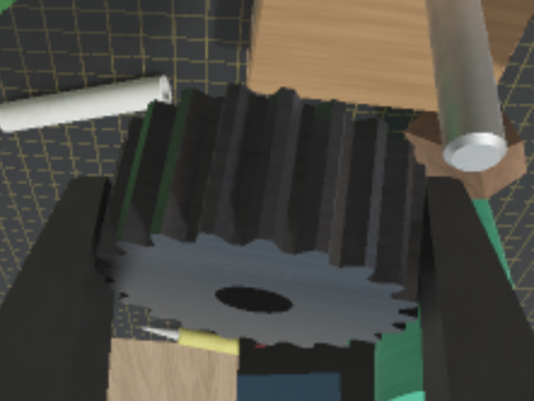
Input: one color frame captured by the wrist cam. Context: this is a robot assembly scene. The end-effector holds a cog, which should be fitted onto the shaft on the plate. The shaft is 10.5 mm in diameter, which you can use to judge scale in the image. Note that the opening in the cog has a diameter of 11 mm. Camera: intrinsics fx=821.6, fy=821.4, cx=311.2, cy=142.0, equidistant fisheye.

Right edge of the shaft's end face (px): (500, 156)
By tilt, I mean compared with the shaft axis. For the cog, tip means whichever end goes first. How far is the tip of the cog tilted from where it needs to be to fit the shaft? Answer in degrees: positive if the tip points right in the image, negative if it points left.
+7.2°
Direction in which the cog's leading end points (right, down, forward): [0.12, -0.86, 0.49]
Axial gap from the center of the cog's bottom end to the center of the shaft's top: 6 mm
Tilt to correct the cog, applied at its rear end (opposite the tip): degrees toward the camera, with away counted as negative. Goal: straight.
5.3°
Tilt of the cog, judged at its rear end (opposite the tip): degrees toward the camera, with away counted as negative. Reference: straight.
-5.3°
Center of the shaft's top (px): (475, 157)
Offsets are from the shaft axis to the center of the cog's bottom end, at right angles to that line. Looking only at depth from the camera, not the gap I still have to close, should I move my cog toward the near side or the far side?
Toward the far side.
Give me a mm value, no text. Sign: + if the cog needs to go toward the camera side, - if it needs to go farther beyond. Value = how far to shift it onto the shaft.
-9
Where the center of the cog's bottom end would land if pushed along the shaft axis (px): (275, 135)
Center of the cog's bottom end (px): (273, 169)
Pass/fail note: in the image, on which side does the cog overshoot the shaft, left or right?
Left
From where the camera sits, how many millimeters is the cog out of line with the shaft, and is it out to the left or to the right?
31 mm, to the left
